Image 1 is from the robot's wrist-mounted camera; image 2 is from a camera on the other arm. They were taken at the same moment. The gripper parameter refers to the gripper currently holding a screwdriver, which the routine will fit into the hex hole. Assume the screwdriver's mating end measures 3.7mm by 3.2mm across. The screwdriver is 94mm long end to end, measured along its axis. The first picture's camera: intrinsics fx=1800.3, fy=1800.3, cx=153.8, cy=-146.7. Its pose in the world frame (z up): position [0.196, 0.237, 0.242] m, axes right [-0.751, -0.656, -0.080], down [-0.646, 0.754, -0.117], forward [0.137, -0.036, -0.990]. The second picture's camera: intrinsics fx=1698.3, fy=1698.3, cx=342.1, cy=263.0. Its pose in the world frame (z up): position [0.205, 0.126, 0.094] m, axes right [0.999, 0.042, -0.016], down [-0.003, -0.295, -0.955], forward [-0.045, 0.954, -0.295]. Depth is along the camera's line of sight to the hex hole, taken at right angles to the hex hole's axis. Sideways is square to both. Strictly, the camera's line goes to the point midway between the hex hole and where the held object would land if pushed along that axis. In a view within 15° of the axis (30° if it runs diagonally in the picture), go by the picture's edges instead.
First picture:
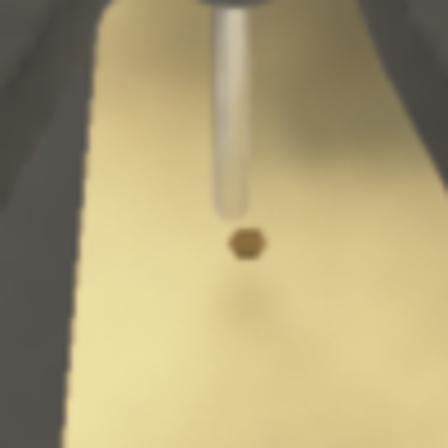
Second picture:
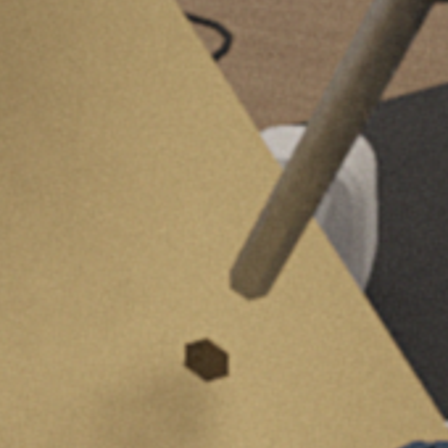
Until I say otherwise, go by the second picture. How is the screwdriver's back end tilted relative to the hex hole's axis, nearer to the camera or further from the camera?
Nearer

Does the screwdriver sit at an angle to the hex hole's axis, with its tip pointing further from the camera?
Yes

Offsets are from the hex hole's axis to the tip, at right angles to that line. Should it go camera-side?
Yes.

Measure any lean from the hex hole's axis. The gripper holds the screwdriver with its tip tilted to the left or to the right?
The tip is tilted to the right.

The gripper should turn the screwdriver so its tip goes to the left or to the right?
So the tip goes to the left.
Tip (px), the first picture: (231, 210)
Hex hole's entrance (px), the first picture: (247, 243)
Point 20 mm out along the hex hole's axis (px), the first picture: (240, 127)
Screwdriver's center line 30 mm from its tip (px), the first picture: (233, 18)
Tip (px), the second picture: (247, 284)
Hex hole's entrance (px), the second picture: (206, 360)
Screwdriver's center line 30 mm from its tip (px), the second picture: (391, 24)
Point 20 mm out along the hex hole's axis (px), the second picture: (299, 209)
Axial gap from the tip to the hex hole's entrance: 8.1 mm
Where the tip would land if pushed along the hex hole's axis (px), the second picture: (212, 341)
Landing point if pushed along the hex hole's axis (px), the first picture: (234, 254)

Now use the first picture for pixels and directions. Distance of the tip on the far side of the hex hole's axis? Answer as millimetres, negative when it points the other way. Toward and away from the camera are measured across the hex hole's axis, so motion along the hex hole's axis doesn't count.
-1.4

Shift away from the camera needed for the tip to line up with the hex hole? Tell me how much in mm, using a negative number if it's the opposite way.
1.4
